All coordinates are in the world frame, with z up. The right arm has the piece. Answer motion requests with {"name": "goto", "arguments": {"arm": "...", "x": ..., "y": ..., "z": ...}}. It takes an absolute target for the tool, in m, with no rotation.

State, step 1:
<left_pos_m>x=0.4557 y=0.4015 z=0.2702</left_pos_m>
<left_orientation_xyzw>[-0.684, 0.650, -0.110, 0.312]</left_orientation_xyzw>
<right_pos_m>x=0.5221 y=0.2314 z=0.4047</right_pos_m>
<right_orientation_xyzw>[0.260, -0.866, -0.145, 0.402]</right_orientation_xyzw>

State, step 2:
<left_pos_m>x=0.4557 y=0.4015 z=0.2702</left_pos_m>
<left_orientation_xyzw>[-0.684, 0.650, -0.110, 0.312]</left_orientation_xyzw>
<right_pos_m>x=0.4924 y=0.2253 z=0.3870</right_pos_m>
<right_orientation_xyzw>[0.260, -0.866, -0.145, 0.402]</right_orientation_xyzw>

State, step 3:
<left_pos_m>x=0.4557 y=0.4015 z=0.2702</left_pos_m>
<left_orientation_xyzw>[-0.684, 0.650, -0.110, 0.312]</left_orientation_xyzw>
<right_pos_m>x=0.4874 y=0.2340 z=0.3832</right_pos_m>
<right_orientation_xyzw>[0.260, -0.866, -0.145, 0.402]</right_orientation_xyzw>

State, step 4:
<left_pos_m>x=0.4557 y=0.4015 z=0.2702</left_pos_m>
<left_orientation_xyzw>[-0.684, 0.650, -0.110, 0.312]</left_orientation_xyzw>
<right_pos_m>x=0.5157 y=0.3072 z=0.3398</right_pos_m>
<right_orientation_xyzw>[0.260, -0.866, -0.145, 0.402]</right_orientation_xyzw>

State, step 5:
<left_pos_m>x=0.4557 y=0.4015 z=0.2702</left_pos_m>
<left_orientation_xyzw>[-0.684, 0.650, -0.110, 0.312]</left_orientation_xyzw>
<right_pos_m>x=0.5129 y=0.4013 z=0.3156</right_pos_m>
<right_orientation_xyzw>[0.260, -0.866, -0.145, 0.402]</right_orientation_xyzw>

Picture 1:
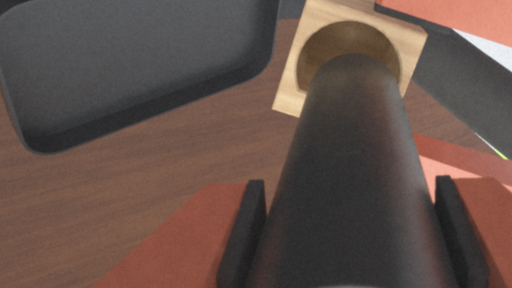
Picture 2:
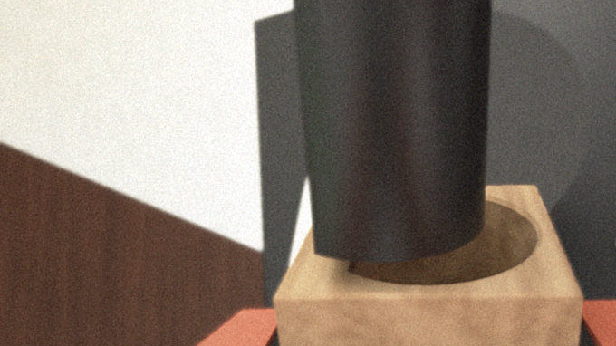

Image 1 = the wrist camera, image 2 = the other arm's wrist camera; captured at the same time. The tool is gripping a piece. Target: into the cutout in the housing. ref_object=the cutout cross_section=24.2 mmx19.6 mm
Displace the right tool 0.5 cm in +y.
{"name": "goto", "arguments": {"arm": "right", "x": 0.5129, "y": 0.4063, "z": 0.3156}}
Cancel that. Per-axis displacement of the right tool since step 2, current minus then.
x=0.0205 y=0.1760 z=-0.0714
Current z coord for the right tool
0.3156 m
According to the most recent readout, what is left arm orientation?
[-0.684, 0.650, -0.110, 0.312]
